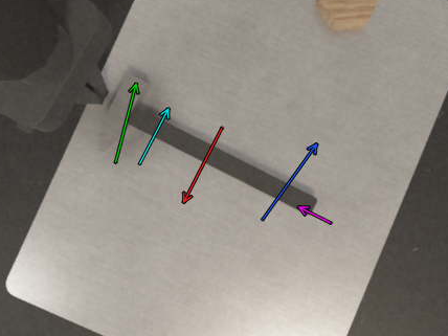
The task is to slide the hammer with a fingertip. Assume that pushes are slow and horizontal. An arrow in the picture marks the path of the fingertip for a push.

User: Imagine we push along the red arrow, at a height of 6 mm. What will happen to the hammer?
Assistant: It slides, and turns clockwise by about 40° (seen from above).
